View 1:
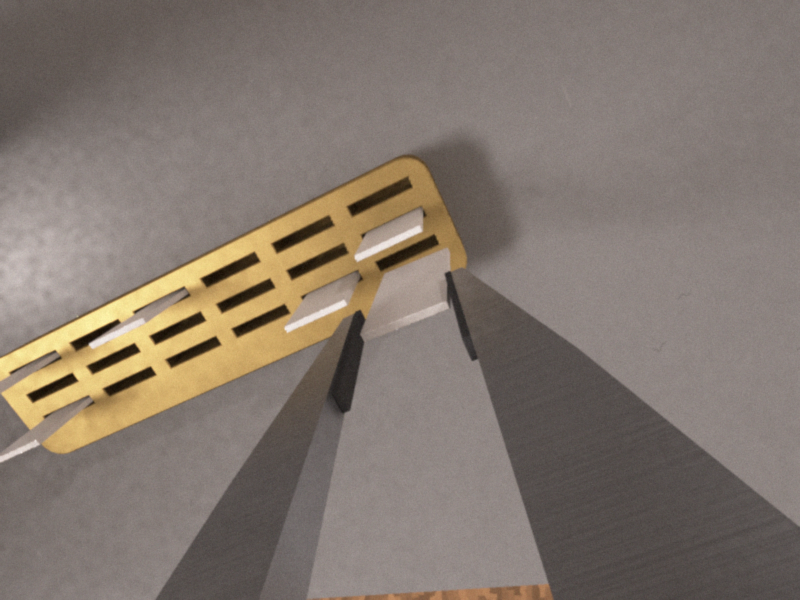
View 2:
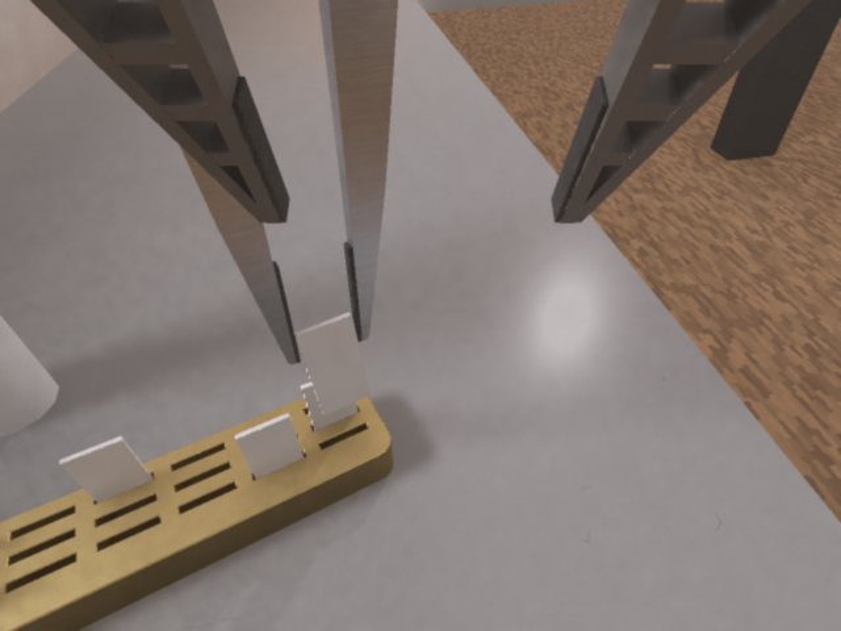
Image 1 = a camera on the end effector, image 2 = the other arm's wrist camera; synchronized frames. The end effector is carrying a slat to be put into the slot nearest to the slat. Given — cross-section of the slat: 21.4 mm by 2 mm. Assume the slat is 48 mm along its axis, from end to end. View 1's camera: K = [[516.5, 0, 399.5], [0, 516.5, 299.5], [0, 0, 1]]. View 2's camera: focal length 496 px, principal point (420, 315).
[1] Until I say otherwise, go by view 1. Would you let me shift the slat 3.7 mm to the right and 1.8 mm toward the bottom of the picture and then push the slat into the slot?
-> Not yet. That move goes the wrong way. Tilt the slat's back end 3 deg to the right, pivoting on its tip. Move the slat 3.7 mm to the left and 1.8 mm toward the bottom of the picture. Then guide it straight in.
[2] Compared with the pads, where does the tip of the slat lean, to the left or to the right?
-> Right
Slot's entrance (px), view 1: (407, 253)
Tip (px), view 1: (416, 263)
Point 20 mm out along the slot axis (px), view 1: (405, 268)
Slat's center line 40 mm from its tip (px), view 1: (407, 308)
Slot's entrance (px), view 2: (344, 435)
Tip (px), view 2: (346, 403)
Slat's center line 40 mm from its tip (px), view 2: (327, 339)
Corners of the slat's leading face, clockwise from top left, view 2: (322, 412), (368, 392), (370, 395), (323, 416)
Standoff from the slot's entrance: 20.5 mm
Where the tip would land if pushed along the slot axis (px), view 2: (352, 431)
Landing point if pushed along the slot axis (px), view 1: (417, 248)
